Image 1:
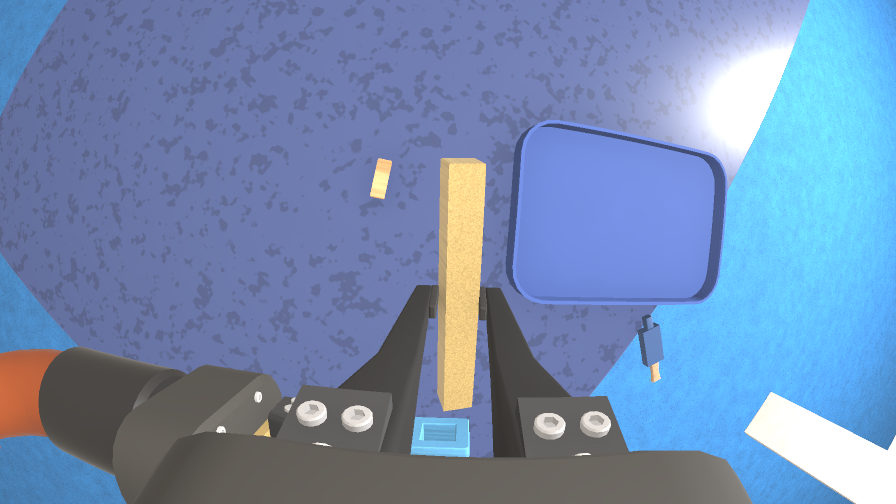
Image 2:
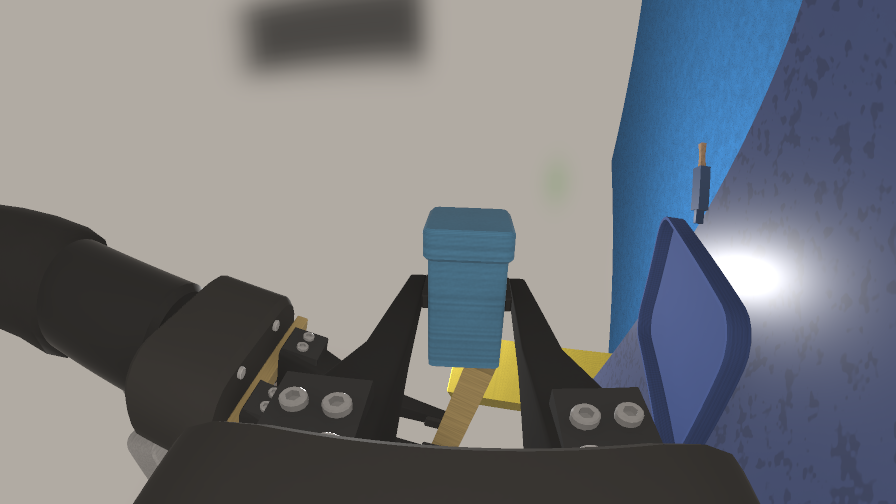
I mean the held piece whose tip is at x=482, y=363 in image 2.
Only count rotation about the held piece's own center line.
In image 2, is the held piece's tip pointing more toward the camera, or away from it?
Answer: toward
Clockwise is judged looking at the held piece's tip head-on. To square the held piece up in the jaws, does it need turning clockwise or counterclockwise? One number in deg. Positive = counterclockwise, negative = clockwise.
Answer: 16.0
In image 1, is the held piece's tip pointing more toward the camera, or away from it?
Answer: away
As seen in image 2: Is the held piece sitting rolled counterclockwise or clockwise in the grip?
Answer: clockwise
